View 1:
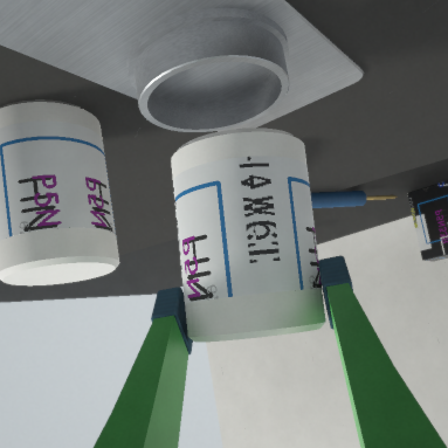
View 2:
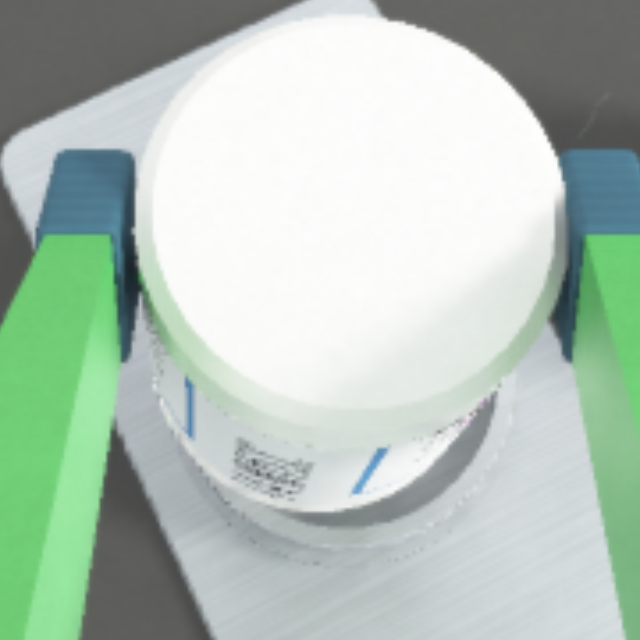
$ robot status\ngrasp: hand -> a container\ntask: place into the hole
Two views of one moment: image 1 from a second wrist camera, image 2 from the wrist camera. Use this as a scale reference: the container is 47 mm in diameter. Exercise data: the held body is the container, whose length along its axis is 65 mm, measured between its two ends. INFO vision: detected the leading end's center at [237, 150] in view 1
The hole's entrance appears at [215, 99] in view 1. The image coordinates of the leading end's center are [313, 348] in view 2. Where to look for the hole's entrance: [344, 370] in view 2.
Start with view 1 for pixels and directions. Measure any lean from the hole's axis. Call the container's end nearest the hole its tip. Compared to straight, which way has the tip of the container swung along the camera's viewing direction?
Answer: Toward the camera
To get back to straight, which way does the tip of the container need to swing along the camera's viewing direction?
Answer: Away from the camera
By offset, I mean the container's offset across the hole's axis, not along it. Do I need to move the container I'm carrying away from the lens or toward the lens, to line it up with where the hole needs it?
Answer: I need to move it away from the lens.
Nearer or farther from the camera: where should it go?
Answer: farther
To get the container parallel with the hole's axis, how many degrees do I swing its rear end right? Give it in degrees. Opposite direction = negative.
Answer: 4
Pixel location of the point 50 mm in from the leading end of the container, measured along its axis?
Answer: [252, 291]
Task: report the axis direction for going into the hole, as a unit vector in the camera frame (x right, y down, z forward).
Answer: [-0.17, -0.98, 0.14]
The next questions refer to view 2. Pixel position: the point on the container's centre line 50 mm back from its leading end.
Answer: [343, 248]
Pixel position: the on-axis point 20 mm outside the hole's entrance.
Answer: [346, 346]
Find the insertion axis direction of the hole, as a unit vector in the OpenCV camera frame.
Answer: [0.00, 0.31, 0.95]
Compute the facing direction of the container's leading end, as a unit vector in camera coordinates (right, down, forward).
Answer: [-0.07, 0.35, 0.93]
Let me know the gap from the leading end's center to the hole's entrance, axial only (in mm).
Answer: 20.7 mm
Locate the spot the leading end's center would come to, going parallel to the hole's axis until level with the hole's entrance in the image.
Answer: [314, 373]
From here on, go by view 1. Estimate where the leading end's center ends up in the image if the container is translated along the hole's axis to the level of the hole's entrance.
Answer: [227, 96]
